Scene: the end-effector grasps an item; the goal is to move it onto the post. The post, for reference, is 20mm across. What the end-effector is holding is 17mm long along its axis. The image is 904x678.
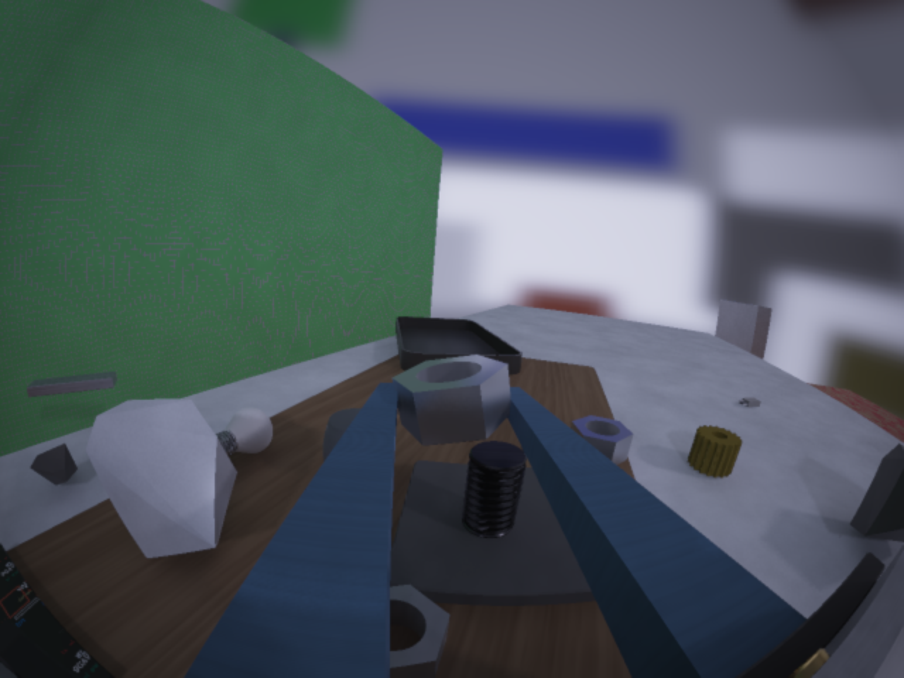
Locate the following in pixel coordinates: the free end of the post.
[498, 453]

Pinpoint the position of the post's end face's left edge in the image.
[471, 450]

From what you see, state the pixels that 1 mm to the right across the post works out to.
3.0

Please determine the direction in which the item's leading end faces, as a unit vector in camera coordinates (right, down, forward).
[0.14, 0.97, 0.20]

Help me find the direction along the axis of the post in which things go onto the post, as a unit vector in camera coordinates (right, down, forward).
[-0.07, 0.98, 0.19]

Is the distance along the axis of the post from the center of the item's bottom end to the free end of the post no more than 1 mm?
no

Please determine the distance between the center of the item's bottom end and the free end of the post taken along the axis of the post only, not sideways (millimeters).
10

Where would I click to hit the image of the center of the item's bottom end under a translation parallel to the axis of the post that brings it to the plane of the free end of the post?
[453, 445]

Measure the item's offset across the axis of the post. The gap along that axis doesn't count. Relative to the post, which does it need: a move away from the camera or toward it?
toward

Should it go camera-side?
Yes.

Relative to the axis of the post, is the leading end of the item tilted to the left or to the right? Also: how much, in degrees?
12° right

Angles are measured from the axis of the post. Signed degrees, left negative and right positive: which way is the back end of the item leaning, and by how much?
-12°

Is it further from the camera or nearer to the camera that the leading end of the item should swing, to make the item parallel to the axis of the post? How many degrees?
2° nearer

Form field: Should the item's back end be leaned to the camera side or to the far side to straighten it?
The back end should be leaned 2° to the far side.

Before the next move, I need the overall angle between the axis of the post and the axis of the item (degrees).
12
